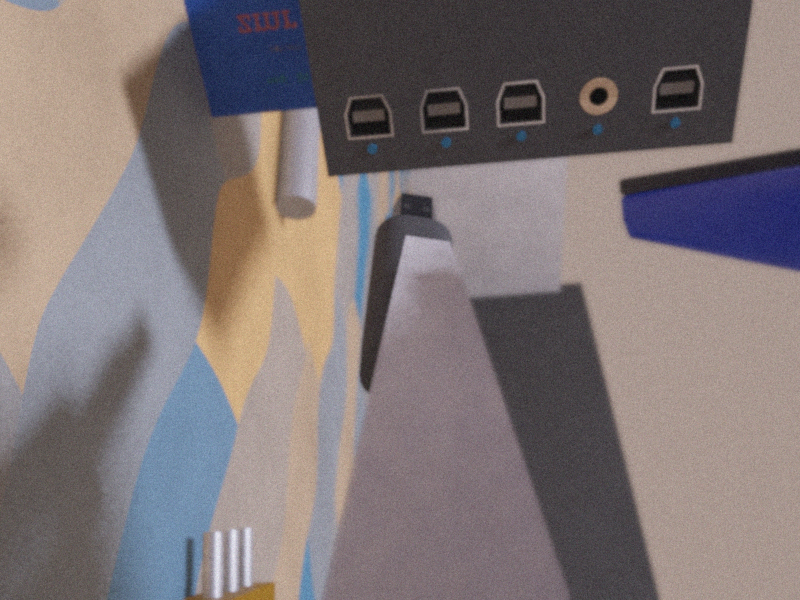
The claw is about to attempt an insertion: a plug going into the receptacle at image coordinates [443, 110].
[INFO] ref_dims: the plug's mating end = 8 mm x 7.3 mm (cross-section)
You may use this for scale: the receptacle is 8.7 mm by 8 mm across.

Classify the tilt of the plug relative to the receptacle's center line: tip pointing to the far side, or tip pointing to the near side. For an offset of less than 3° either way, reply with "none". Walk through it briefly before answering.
If it were straight, the plug would be seen about 26° from end-on
It's seen about 26° from end-on
Its back end leans 26 - 26 = 0°
Final answer: none
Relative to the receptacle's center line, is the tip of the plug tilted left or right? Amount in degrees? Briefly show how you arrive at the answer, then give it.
Tip at [414, 212]
10 mm back along its center line: [413, 237]
If it were straight, that would be at [413, 237]
The difference has a component of 0.0 px right
At about 5.77 px/mm, that's 0.0 / 5.77 = 0.0 mm
Its back end leans asin(0.0 / 10) = 0° that way
Final answer: 0°
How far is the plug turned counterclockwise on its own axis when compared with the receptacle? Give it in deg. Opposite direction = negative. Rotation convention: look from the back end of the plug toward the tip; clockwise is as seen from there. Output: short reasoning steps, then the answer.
Across its tip, its midline runs from [392, 209] to [435, 215]
Matched to the receptacle, that would run from [392, 213] to [435, 210]
So it's rolled about 14° clockwise
Final answer: -14
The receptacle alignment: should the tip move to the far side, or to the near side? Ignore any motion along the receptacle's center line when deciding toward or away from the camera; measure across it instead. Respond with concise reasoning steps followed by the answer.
Tip at [414, 212], receptacle at [443, 110]
Gap along the axis ≈ 24.2 mm
Pushed straight in, it lands at [415, 162]
Its miss has a component of 51.2 px to the far side
Scale that way ≈ 4.65 px/mm
Offset = 51.2 / 4.65 = 11.0 mm
Final answer: Near side
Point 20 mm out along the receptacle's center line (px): [446, 146]
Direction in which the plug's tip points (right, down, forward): [0.03, -0.55, 0.84]
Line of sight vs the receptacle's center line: 18°
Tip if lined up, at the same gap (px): [446, 154]
